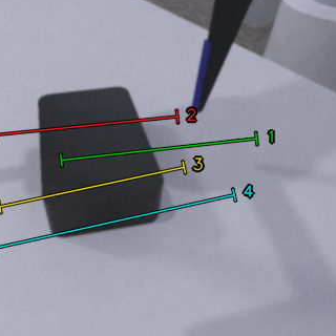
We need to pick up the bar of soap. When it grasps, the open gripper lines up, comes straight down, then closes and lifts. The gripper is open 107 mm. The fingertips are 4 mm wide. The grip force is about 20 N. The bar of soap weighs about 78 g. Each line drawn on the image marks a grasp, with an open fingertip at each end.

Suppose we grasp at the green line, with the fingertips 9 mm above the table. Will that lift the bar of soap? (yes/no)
no
